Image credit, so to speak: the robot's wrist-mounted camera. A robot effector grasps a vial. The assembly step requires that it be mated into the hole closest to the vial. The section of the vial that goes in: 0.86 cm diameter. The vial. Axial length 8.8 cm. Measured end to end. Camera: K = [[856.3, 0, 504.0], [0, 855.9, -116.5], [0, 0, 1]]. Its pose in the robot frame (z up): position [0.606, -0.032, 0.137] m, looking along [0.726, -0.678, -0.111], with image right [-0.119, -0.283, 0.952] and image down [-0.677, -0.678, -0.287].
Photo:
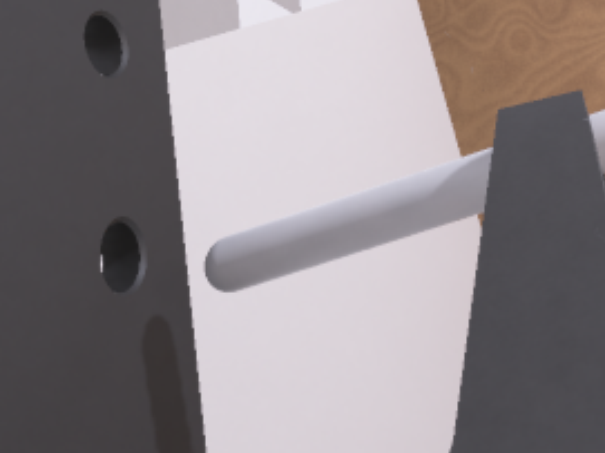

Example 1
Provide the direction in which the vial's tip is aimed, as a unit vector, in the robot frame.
[-0.02, -0.08, -1.00]

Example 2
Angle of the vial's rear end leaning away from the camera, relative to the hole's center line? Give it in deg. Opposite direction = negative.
-4

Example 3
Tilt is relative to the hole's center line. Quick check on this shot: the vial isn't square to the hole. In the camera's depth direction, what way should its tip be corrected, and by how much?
Toward the camera, 4°

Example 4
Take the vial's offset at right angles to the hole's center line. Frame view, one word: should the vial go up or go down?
up

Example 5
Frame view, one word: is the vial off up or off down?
down

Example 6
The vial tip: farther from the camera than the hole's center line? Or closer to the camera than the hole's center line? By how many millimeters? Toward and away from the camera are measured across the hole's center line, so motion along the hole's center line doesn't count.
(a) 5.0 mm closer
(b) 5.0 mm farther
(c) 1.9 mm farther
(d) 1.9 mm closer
b

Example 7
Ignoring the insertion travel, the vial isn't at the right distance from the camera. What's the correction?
Bring it closer to the camera.

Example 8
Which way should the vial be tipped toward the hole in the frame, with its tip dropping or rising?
rising

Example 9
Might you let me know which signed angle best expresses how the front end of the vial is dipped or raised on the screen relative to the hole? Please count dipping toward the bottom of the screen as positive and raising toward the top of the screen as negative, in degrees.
+3°

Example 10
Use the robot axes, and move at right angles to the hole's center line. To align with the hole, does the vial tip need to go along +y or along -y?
+y

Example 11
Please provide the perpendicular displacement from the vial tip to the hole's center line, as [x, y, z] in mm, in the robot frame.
[2.4, 7.0, 0.0]

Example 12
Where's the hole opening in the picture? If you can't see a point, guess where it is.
(124, 255)

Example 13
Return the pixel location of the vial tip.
(209, 270)

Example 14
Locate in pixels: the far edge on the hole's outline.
(143, 251)

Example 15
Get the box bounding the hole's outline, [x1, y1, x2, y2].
[102, 221, 144, 291]

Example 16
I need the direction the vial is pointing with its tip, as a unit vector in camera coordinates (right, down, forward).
[-0.92, 0.35, 0.15]

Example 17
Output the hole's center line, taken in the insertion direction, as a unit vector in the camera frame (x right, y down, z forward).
[-0.95, 0.29, 0.11]

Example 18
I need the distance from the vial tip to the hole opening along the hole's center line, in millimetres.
11.2 mm

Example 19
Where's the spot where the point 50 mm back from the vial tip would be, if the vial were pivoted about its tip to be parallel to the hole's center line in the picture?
(505, 194)

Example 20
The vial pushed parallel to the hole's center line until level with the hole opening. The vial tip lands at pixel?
(146, 287)
